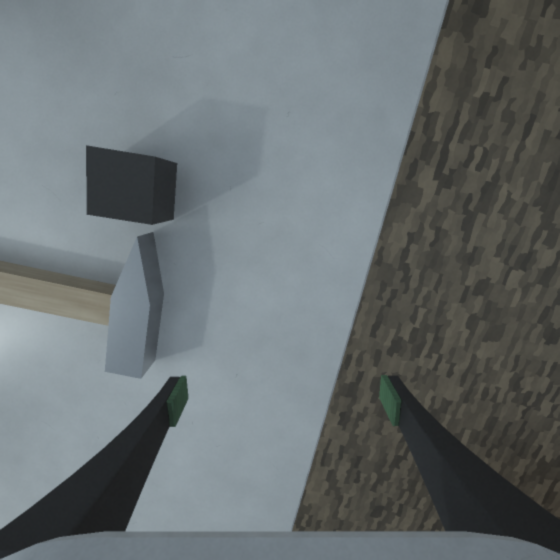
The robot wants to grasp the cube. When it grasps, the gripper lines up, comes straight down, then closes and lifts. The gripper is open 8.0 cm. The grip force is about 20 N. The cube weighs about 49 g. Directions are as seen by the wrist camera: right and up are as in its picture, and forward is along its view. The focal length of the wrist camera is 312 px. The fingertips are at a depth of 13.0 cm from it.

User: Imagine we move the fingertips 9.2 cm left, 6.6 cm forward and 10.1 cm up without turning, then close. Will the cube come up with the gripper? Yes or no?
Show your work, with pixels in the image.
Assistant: Open fingertips: (72, 189) and (199, 188)
Their height above the table: 1.8 cm
Way in: clear.
The fingers overlap it by 2.0 cm from their tips.
Width at the pads: 3.9 cm
Once gripped, the pads press on it about 10° from head-on.
Weight: about 49 g
Center of mass: (135, 187), 0.1 cm horizontally from the middle of where it's gripped
The pads can hold that.
Answer: Yes

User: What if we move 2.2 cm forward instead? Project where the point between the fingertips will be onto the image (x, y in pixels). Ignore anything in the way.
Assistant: (283, 371)

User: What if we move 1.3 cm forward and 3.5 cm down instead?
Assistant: (283, 453)
